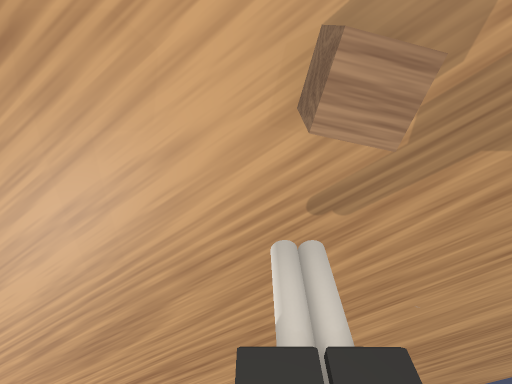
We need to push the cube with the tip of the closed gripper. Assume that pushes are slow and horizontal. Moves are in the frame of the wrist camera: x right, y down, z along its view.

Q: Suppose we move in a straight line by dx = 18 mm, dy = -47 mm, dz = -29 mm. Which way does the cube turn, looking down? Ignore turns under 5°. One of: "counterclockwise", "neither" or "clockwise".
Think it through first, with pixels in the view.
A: The push goes from [297, 248] to [369, 116].
In the view, it goes mostly up.
The center of mass is at [357, 86].
The push's line passes right of the center of mass.
Pushing up, right of the center of mass, turns it counterclockwise.
Answer: counterclockwise
